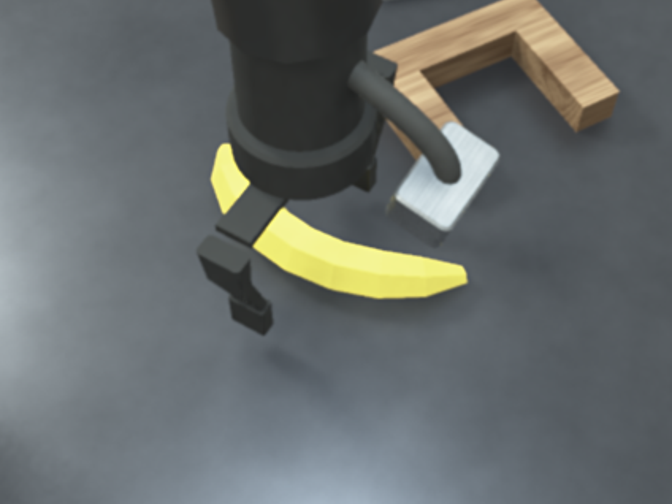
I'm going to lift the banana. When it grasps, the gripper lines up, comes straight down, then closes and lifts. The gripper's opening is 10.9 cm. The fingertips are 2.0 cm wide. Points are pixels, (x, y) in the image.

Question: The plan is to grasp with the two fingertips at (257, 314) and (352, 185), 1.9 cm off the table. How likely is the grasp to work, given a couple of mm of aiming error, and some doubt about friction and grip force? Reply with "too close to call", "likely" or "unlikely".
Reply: too close to call
